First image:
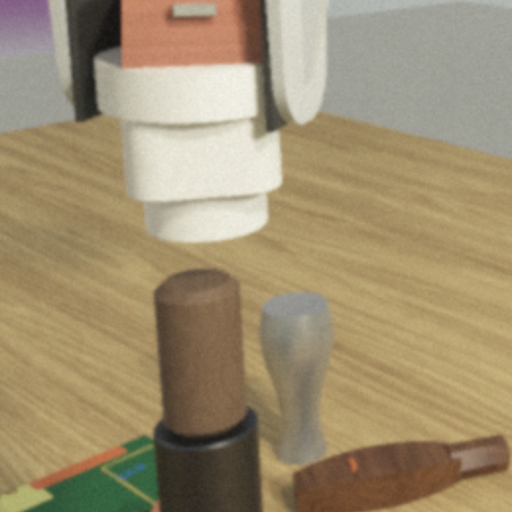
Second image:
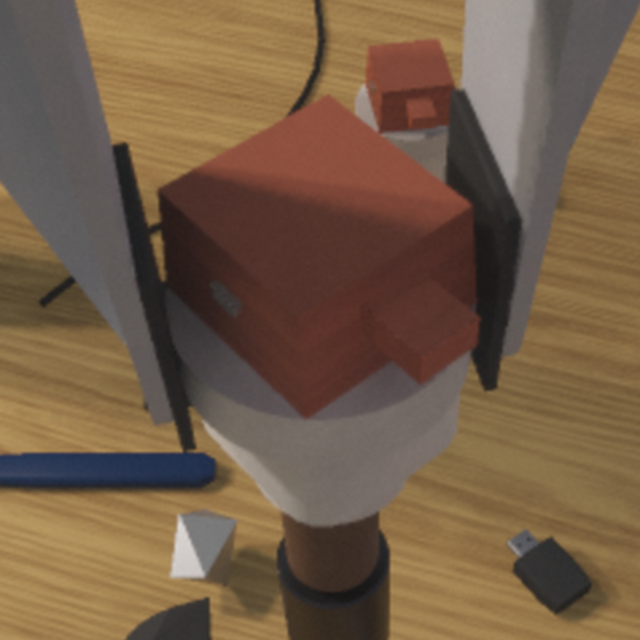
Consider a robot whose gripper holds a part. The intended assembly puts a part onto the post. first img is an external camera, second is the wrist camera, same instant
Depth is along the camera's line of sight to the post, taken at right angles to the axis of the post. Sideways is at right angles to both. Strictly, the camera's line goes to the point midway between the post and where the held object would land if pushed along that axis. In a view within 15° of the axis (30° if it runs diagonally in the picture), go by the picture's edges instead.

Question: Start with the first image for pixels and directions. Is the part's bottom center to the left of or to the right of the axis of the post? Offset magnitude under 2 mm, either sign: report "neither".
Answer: right
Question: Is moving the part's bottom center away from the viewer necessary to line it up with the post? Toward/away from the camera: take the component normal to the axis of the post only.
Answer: no
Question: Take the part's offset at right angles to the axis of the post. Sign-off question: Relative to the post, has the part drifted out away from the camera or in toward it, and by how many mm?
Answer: Out away from the camera, 5.4 mm
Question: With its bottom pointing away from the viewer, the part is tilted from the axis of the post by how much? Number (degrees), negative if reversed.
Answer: 0
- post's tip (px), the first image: (196, 280)
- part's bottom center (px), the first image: (207, 223)
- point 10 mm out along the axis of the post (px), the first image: (193, 233)
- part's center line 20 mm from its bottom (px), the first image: (201, 129)
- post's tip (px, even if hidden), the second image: (326, 460)
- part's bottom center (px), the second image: (332, 456)
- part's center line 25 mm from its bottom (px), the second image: (324, 348)
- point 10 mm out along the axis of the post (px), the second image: (323, 423)
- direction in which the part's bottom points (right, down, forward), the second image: [-0.02, 0.53, 0.85]
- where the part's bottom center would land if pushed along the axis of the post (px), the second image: (334, 492)
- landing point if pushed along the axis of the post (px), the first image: (210, 269)
